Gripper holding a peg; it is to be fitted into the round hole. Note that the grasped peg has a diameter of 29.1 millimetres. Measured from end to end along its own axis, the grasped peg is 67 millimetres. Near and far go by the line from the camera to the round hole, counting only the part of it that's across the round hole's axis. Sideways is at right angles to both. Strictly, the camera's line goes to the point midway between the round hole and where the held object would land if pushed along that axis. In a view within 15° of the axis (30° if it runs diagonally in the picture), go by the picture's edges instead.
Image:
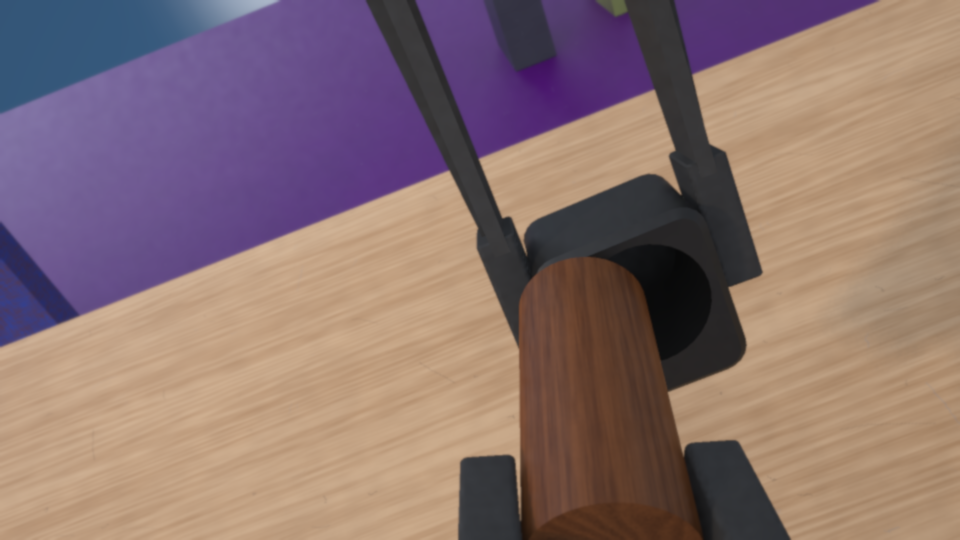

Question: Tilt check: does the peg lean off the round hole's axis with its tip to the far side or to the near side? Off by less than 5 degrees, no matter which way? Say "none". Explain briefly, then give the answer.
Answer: Tip at (581, 309)
50 mm back along its center line: (603, 480)
If it were straight, that would be at (627, 431)
The difference has a component of 40.5 px to the far side
At about 4.88 px/mm, that's 40.5 / 4.88 = 8.3 mm
Its back end leans asin(8.3 / 50) = 10° that way, so its tip points to the near side
=> near side
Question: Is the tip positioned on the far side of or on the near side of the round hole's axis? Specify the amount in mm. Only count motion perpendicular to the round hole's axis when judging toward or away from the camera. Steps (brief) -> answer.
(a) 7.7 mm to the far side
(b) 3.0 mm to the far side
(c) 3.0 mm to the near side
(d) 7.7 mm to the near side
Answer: Tip at (581, 309), round hole at (646, 305)
Gap along the axis ≈ 3.4 mm
Pushed straight in, it lands at (579, 303)
Its miss has a component of 29.4 px to the near side
Scale that way ≈ 3.83 px/mm
Offset = 29.4 / 3.83 = 7.7 mm
=> d
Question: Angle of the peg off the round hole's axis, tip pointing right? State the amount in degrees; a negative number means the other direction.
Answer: 9
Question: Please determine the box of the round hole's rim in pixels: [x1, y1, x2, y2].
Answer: [581, 244, 711, 363]
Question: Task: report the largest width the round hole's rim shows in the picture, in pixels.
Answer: 133
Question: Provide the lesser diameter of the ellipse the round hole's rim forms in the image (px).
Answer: 116
